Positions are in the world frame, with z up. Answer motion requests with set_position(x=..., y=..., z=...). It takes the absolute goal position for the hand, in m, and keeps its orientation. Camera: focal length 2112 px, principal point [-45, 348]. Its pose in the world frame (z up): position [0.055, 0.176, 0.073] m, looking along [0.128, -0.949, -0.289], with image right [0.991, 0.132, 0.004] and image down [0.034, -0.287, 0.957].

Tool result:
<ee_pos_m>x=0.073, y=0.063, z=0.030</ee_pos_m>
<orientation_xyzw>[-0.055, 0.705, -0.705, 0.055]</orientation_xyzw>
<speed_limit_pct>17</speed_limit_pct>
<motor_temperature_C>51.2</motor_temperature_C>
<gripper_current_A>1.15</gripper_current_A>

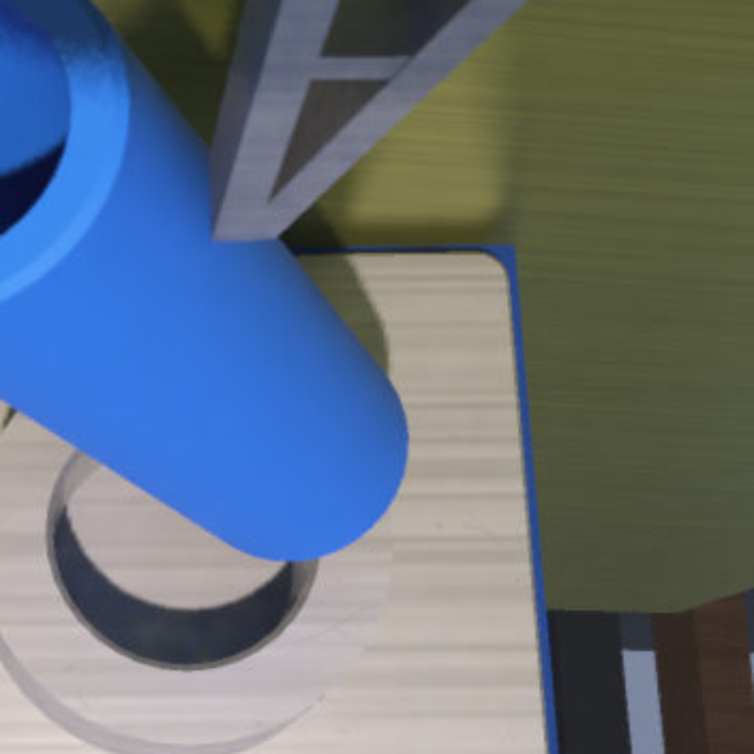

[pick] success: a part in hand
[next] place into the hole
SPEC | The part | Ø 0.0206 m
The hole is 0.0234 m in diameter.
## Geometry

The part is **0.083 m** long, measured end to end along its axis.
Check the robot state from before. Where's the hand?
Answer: x=0.073, y=0.063, z=0.030
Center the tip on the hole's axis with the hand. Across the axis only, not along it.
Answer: set_position(x=0.064, y=0.062, z=0.036)
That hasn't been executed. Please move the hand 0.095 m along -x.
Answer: set_position(x=-0.022, y=0.063, z=0.030)
